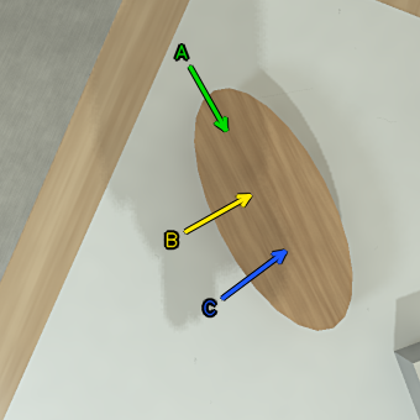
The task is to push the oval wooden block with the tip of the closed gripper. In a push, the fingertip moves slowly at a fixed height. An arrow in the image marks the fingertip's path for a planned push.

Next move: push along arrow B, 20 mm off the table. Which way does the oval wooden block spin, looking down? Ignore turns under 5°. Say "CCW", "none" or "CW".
CW
